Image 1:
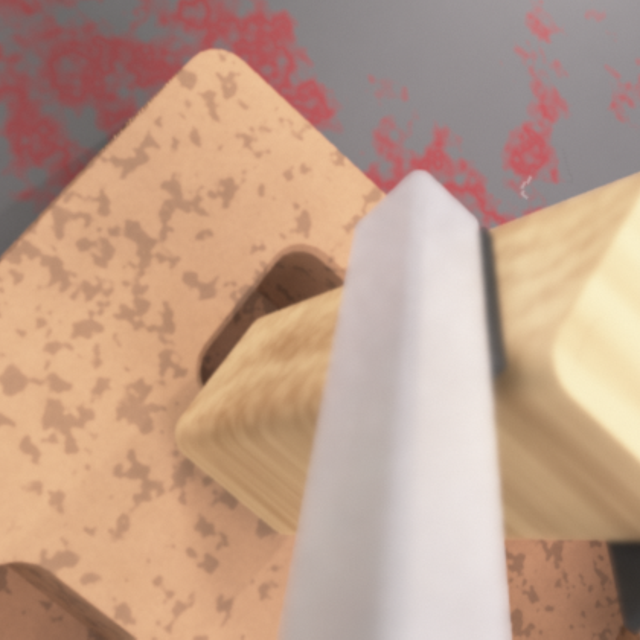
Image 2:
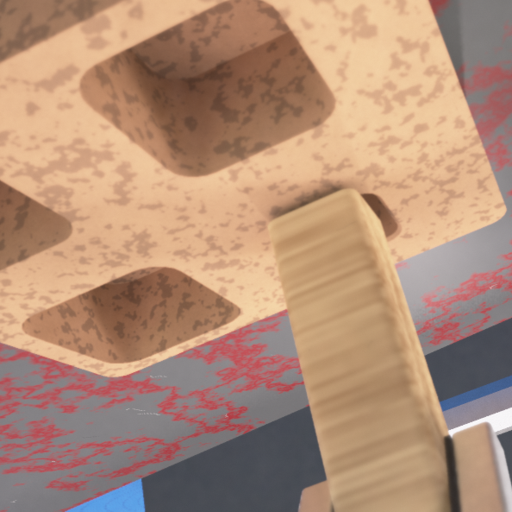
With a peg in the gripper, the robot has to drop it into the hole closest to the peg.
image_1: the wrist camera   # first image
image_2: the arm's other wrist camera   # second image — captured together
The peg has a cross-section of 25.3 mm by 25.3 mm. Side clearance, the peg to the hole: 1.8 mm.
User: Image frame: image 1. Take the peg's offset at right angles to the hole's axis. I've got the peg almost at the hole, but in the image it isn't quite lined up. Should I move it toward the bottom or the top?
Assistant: top
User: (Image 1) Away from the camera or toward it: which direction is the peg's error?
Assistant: Toward the camera.
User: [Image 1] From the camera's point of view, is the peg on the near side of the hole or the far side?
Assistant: The near side.
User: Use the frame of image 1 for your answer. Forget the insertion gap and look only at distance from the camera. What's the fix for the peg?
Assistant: Move it away from the camera.
